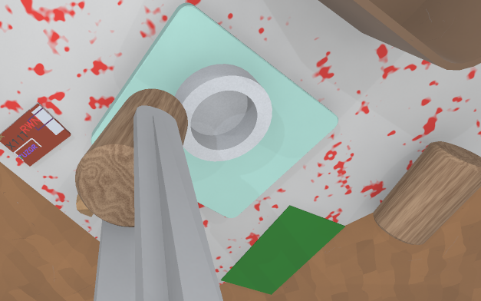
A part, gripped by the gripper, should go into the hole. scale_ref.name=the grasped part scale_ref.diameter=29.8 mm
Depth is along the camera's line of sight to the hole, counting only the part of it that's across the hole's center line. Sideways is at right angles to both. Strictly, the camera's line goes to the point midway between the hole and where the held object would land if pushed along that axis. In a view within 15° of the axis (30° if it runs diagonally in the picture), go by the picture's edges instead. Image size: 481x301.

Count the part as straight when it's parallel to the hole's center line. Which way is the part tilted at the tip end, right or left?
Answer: Right

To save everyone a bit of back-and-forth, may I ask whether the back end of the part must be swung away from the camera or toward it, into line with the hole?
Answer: Away

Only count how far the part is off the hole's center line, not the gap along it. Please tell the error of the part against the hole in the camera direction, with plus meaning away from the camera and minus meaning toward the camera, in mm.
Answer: -17.5 mm

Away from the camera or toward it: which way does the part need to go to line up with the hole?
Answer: away

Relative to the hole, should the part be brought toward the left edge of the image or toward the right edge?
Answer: It should be brought toward the right edge.
